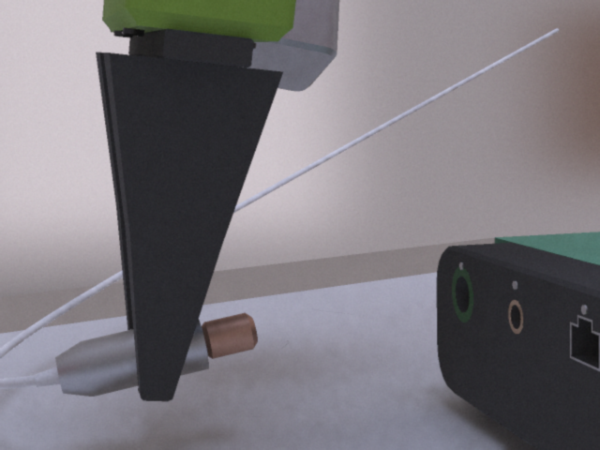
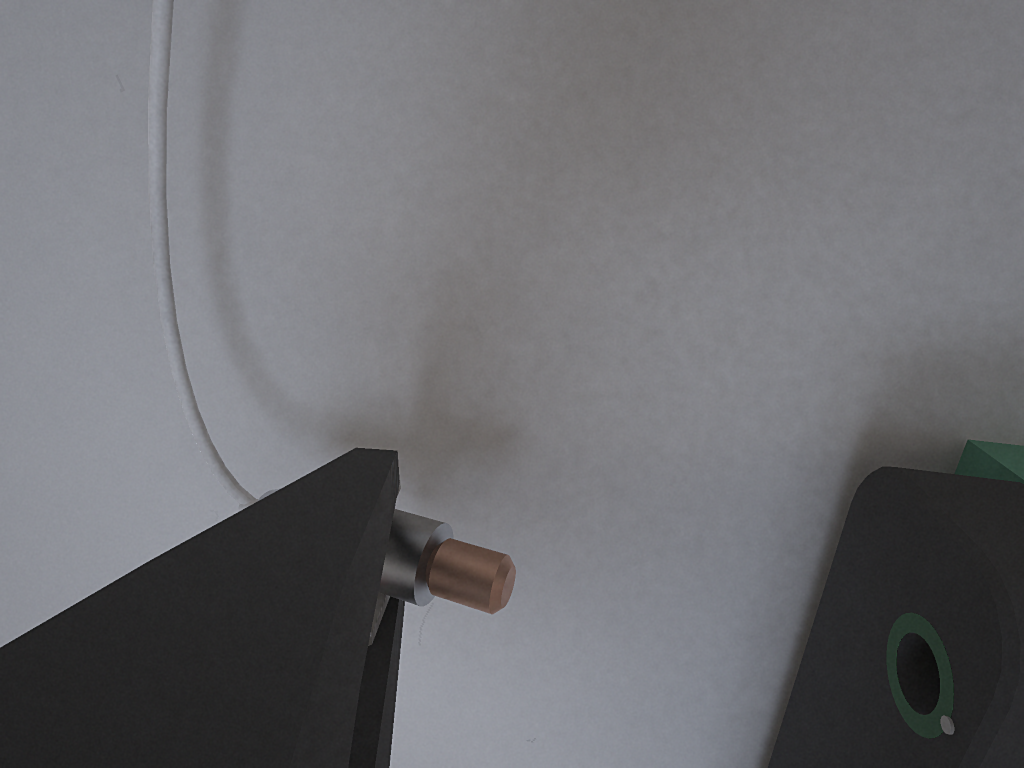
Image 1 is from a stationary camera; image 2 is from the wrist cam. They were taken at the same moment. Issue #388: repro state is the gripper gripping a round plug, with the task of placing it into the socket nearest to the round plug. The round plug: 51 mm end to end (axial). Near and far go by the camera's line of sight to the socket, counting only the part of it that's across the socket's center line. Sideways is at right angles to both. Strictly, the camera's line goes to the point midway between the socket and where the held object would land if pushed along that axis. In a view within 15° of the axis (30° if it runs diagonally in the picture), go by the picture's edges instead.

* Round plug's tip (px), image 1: (254, 329)
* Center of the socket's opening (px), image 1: (462, 294)
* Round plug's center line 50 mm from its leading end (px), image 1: (64, 374)
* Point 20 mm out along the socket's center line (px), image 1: (393, 299)
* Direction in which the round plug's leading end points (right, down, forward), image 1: [0.96, -0.21, 0.20]
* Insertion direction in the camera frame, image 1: [0.97, -0.05, 0.23]
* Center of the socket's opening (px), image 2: (917, 672)
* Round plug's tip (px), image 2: (508, 586)
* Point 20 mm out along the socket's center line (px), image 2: (766, 645)
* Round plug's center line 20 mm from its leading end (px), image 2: (405, 554)
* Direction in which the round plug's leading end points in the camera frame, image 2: [0.94, 0.17, -0.31]
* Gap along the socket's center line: 59 mm
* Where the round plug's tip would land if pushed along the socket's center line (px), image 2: (894, 654)
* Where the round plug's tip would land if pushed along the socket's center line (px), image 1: (465, 314)
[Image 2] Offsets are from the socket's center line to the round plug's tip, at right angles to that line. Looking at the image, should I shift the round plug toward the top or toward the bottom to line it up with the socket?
Shift it toward the bottom of the image.
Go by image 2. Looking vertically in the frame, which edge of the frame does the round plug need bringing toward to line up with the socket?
The bottom edge
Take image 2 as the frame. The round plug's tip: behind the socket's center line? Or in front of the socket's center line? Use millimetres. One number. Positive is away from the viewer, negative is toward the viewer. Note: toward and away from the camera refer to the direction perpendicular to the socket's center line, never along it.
5
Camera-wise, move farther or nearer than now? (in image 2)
Nearer
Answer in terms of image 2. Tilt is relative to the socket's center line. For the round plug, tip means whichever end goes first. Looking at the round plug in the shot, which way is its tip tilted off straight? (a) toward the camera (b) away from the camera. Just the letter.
a
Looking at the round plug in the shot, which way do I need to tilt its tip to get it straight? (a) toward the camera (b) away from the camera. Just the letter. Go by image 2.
b
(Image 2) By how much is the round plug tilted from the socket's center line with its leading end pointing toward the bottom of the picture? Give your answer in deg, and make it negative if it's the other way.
7
